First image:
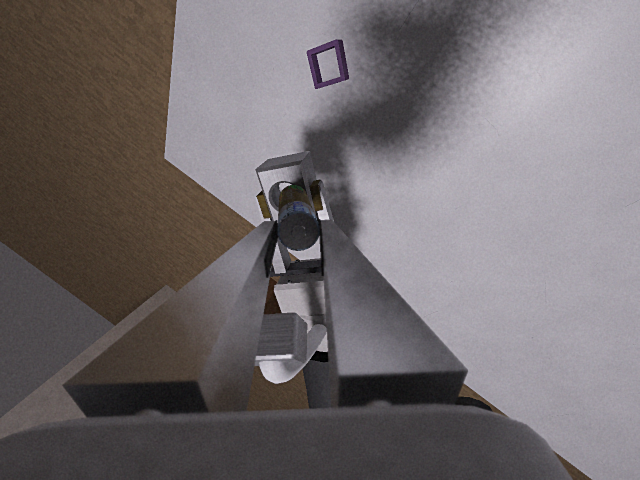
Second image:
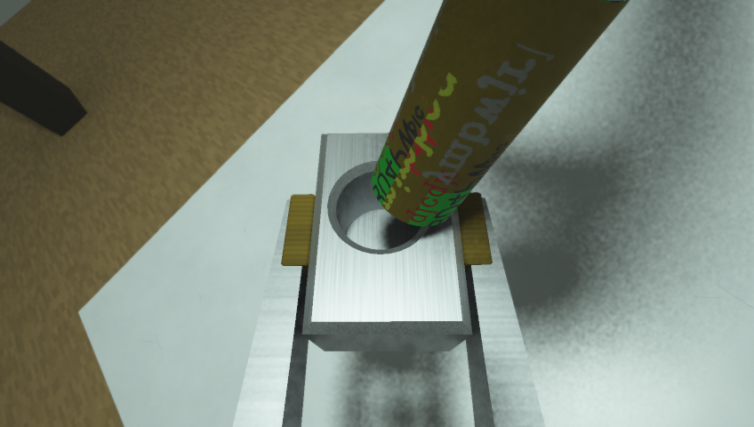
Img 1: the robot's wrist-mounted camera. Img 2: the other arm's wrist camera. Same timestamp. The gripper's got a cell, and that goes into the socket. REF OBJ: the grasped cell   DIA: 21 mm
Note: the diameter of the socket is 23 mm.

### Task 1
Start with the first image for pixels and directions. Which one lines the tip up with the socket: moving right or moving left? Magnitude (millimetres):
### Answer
Left, 7.8 mm

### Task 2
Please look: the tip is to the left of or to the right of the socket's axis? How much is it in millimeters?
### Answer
Right, 7.8 mm

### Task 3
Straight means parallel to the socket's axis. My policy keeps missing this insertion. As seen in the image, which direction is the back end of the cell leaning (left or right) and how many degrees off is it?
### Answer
Right, 15 degrees

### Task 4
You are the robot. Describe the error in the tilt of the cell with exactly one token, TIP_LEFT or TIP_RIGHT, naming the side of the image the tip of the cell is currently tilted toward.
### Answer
TIP_LEFT

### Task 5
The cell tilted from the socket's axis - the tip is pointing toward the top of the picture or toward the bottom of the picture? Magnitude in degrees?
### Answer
Down, 8°

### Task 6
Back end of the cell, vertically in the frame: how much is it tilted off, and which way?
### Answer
8°, up

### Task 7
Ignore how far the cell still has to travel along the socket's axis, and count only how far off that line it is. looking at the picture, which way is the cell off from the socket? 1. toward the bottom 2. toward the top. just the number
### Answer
2

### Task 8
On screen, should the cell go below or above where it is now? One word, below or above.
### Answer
below

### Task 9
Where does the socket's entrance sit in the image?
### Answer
[285, 198]

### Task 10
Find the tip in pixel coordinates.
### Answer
[293, 199]

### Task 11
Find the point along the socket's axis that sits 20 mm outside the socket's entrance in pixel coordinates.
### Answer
[278, 208]

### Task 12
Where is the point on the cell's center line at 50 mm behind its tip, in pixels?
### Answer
[296, 219]

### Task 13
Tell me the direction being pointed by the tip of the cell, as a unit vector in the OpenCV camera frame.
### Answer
[-0.13, -0.37, 0.92]

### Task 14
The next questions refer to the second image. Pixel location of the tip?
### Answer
[414, 188]

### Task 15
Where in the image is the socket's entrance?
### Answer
[380, 204]

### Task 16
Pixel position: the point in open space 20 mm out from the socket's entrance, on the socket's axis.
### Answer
[378, 155]

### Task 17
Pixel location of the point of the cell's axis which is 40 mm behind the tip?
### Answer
[511, 26]

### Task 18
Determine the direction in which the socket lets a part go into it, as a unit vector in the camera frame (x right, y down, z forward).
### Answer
[0.03, 0.46, 0.89]

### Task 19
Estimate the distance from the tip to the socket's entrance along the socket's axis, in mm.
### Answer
6.5 mm

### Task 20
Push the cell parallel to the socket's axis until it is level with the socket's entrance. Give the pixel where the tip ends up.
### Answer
[412, 202]

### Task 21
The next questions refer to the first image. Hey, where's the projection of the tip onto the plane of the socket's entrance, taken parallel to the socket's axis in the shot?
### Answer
[295, 195]

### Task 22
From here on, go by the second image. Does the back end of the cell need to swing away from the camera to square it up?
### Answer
No

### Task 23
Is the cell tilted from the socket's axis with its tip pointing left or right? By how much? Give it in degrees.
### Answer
Left, 16°

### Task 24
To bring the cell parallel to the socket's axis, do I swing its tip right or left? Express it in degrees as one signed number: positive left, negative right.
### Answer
-16

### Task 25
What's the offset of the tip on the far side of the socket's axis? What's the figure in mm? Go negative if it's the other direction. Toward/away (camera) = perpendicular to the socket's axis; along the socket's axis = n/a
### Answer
1.0
